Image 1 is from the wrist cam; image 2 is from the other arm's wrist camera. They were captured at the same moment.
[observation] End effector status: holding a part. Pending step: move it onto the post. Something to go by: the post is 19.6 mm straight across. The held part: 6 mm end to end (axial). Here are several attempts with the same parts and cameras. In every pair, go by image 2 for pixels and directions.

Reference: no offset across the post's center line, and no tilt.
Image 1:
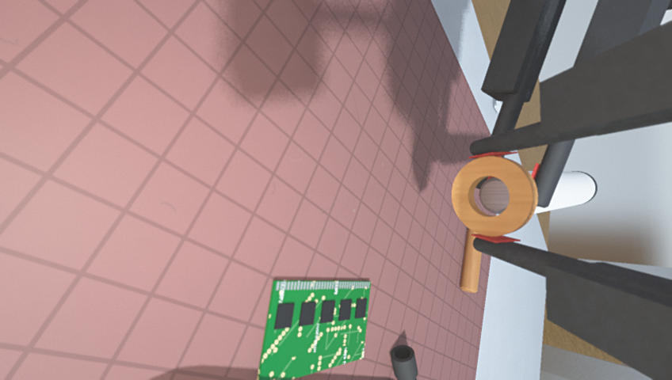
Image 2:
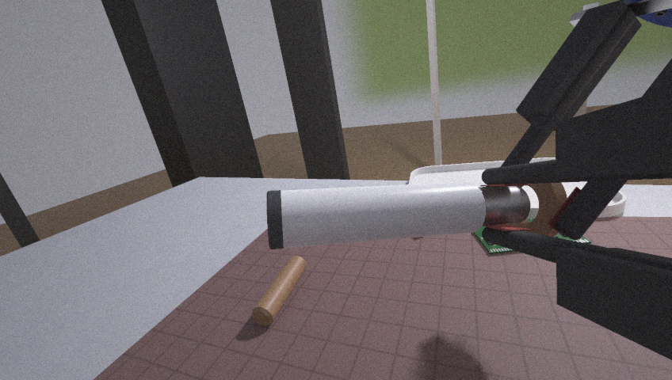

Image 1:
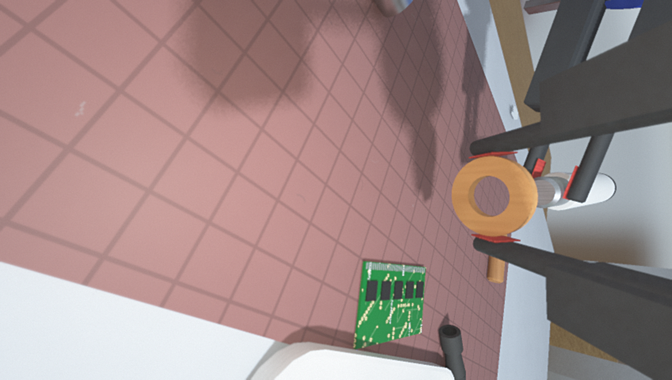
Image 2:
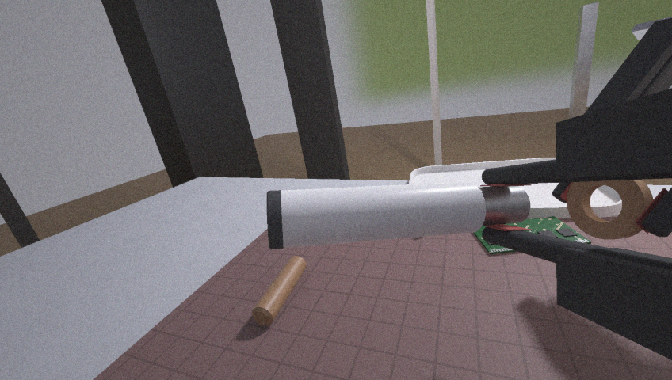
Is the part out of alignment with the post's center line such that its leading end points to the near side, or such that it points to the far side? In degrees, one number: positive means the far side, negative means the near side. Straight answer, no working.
-0.6
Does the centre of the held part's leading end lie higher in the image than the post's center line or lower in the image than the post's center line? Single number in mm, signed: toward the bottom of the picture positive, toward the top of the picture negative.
3
